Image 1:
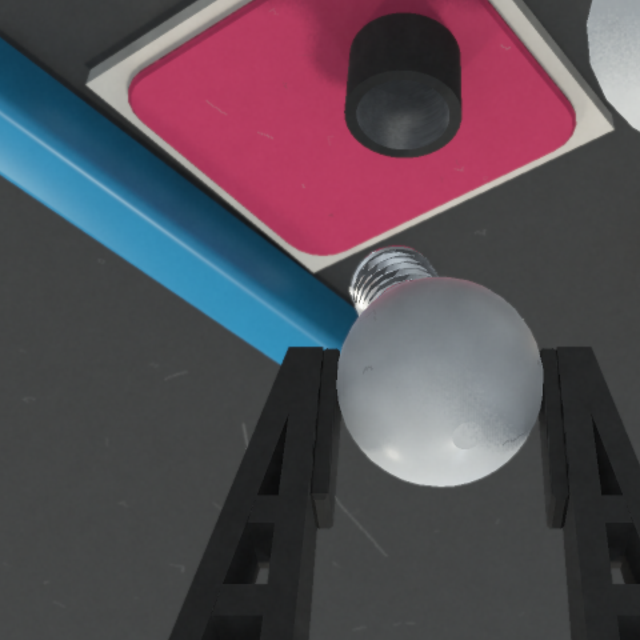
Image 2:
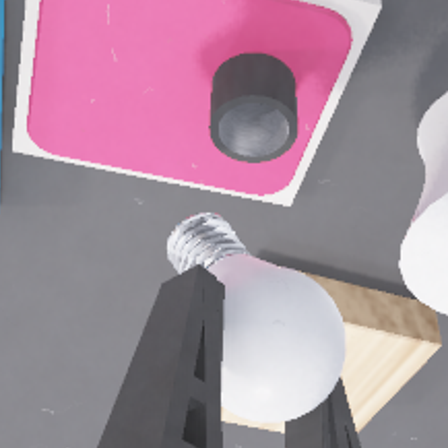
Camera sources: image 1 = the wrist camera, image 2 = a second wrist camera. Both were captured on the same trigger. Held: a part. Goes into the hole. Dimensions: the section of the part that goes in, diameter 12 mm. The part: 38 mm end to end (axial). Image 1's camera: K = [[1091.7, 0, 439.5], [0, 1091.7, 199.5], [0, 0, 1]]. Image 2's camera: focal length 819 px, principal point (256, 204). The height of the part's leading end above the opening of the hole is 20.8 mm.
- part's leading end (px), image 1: (392, 283)
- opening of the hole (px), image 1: (403, 115)
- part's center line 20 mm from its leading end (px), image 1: (427, 353)
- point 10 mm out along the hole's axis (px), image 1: (401, 165)
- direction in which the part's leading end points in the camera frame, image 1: [-0.25, -0.35, 0.90]
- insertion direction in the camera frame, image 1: [0.00, -0.72, 0.69]
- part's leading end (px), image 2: (196, 237)
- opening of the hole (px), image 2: (253, 130)
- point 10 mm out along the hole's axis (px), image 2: (253, 167)
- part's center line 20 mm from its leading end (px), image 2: (250, 315)
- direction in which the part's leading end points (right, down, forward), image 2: [-0.47, -0.59, 0.66]
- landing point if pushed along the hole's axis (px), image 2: (201, 156)
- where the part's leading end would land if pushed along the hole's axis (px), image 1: (396, 175)
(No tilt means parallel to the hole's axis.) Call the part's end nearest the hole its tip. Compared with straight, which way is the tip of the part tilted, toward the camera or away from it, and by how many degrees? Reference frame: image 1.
Away from the camera, 26°
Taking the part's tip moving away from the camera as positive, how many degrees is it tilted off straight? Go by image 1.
26°
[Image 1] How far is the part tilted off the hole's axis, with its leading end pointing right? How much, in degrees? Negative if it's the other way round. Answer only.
-13
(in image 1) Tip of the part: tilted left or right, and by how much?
Left by 13°
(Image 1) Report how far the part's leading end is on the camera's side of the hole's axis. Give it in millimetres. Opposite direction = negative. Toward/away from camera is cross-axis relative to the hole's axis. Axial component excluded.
-11.9
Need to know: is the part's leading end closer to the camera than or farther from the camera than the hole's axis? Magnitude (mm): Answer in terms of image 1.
11.9 mm farther
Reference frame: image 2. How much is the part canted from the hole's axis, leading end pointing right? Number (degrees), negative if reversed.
-28
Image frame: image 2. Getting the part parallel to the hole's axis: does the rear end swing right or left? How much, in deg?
28 degrees left
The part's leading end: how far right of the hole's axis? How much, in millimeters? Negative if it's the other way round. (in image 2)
-9.6
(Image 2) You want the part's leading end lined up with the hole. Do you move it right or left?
right
